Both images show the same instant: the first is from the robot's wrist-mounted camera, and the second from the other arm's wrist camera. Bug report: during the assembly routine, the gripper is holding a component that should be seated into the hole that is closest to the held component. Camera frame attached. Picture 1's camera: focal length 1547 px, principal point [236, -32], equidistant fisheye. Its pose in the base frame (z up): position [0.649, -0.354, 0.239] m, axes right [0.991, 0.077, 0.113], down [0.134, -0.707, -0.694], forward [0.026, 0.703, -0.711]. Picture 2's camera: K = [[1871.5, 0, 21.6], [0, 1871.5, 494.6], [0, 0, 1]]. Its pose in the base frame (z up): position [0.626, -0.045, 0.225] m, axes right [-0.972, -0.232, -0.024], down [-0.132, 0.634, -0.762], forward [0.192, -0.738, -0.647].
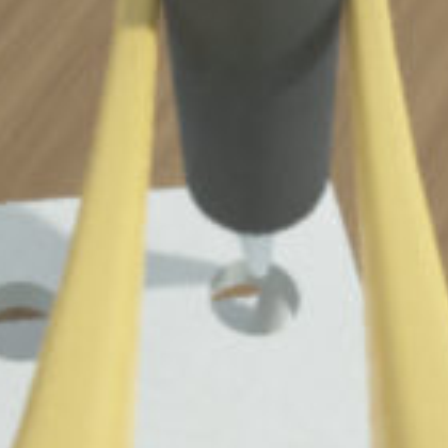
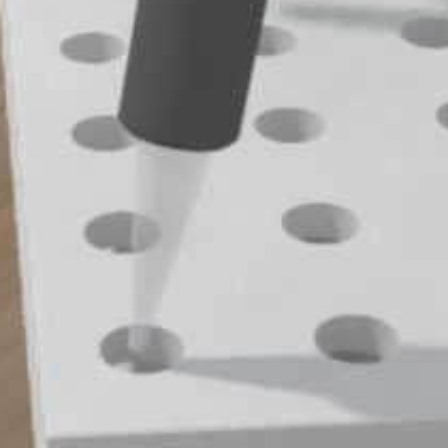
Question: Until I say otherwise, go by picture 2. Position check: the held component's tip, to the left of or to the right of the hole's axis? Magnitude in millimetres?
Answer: 0.7 mm left
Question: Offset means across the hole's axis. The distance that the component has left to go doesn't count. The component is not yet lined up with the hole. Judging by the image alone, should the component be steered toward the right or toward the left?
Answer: Toward the right
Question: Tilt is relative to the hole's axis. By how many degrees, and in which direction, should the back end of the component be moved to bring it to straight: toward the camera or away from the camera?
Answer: 12°, toward the camera
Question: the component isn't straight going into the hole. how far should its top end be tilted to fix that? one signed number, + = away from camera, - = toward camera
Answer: -12°
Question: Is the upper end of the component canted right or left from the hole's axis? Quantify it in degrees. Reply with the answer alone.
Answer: 9° right
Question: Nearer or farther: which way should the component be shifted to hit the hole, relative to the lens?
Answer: Farther
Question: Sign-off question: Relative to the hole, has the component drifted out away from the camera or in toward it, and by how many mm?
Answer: In toward the camera, 2.7 mm
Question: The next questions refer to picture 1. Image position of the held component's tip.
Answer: [259, 269]
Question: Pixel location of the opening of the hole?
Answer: [254, 296]
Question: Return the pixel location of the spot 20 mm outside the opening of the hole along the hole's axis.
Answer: [275, 204]
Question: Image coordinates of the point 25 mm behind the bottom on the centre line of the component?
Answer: [257, 190]
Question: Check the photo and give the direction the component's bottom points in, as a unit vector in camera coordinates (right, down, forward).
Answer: [0.02, 0.52, 0.85]
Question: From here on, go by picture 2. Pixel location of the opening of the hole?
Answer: [141, 348]
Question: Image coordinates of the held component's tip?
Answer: [136, 348]
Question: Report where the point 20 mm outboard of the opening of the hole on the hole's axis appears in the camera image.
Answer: [144, 222]
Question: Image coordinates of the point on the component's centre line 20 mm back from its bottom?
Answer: [163, 208]
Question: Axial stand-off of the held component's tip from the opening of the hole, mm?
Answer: 2.0 mm
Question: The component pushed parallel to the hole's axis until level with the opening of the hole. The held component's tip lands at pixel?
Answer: [136, 360]
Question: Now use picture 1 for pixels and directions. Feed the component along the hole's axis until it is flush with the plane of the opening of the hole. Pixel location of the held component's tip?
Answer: [257, 278]
